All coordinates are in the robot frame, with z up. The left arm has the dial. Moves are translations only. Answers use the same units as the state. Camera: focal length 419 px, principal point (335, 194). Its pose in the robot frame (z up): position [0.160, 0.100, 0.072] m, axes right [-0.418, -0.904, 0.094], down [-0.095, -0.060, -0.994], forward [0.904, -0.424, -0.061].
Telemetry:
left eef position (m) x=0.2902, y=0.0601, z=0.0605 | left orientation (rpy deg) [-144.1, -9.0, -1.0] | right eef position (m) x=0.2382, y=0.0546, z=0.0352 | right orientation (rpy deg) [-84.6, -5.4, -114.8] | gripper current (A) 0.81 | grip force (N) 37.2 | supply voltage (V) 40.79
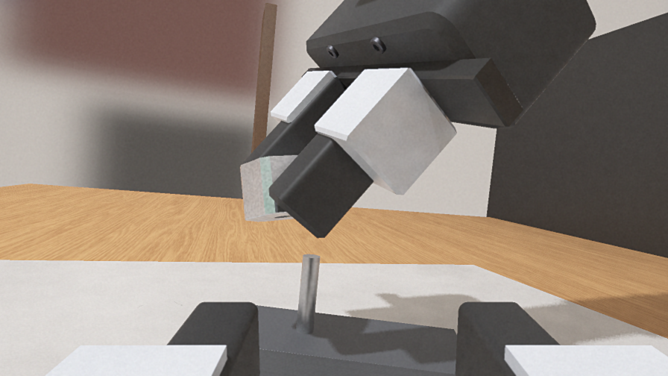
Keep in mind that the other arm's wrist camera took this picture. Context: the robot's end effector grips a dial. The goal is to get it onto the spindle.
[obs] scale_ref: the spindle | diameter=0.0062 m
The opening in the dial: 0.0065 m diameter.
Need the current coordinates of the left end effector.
x=0.2902, y=0.0601, z=0.0605
